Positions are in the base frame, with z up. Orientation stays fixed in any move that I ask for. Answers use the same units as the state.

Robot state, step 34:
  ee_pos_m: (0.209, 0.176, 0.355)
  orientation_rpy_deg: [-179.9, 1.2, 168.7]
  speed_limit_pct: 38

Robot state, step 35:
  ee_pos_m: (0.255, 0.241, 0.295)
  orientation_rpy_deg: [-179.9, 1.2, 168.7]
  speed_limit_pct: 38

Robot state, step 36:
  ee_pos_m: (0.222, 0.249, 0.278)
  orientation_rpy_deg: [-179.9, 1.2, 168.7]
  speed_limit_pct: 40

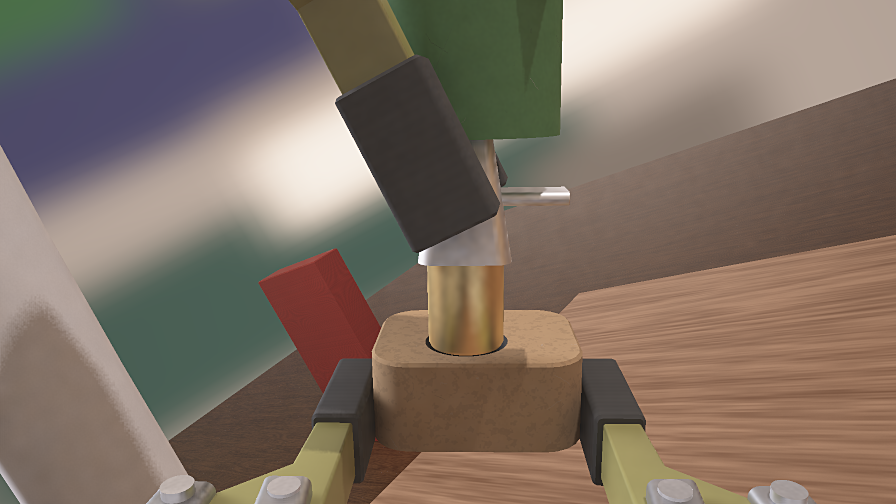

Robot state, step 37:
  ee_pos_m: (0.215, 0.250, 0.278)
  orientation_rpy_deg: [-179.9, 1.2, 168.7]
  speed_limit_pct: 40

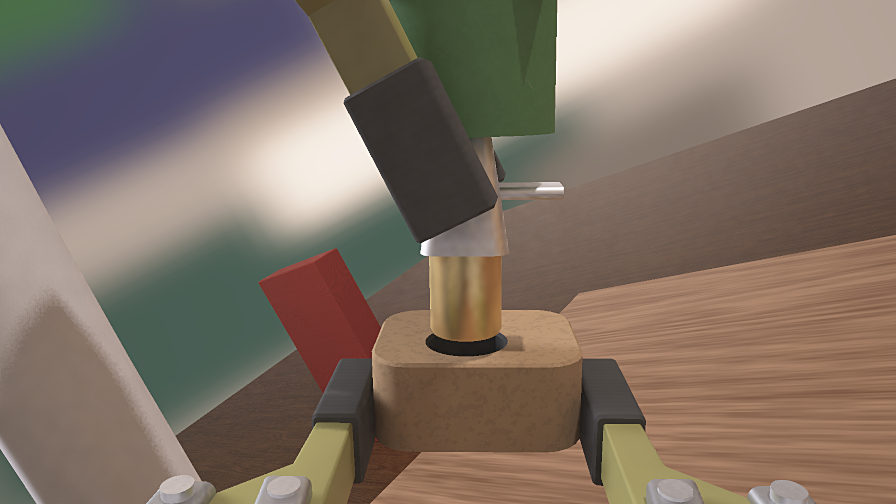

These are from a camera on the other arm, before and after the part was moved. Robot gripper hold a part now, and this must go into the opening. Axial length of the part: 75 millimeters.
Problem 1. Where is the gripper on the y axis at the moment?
0.250
